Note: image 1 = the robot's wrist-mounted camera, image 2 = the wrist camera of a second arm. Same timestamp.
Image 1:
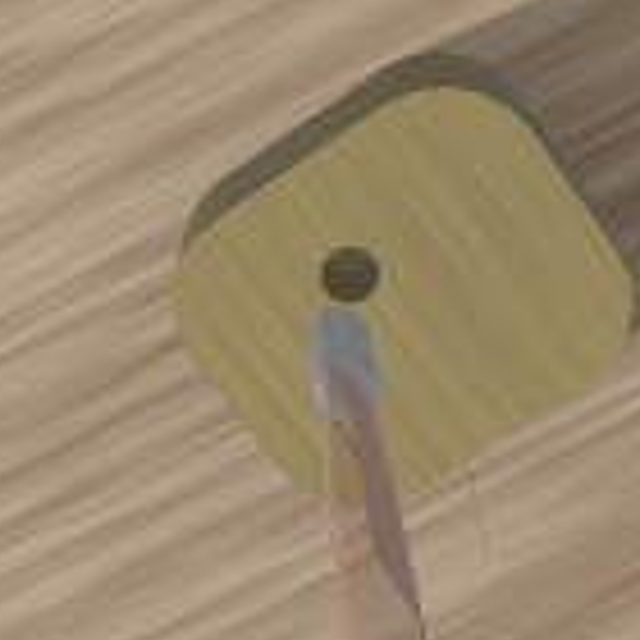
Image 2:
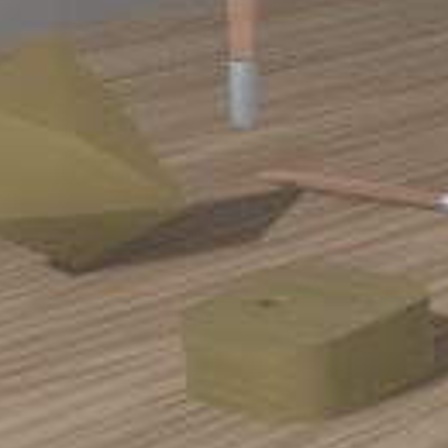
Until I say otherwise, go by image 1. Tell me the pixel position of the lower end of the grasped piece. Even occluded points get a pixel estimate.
(336, 325)

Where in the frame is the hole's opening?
(350, 275)

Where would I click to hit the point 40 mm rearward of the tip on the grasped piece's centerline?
(382, 615)

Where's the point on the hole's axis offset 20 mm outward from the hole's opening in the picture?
(351, 359)

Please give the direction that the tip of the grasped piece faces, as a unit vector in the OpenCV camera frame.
[-0.08, -0.37, 0.93]

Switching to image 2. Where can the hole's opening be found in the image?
(273, 301)

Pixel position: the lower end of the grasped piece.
(244, 125)

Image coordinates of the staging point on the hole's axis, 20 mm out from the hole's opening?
(263, 187)

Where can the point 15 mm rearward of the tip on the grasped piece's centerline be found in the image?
(243, 36)

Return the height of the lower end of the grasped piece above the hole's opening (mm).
29 mm

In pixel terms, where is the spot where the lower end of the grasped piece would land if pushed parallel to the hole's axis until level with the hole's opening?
(259, 290)

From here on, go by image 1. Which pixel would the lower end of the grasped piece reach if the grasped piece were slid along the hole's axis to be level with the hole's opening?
(338, 205)

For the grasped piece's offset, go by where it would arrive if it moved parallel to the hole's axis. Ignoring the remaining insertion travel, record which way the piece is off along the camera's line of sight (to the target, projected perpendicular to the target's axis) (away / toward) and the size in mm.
Toward, 7 mm

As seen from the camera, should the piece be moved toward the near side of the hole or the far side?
far

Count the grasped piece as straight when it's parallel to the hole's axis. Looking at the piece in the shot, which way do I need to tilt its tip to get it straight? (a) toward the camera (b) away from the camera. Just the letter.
b

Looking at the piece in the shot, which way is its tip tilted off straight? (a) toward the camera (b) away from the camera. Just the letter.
a
